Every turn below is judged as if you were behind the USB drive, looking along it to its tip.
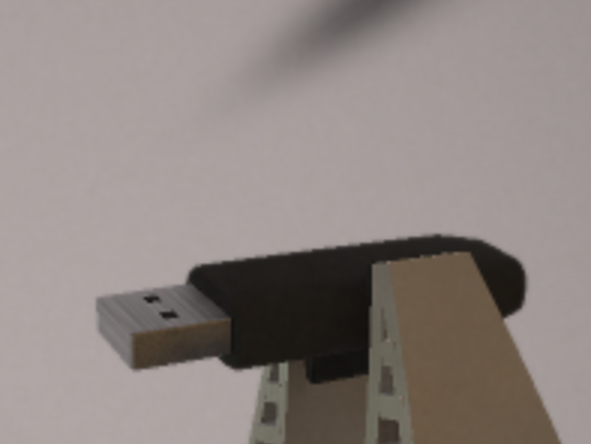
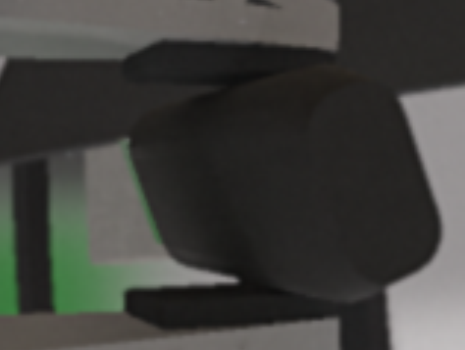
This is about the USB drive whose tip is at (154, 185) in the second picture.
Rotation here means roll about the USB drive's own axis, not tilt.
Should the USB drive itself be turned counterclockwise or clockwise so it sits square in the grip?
Clockwise
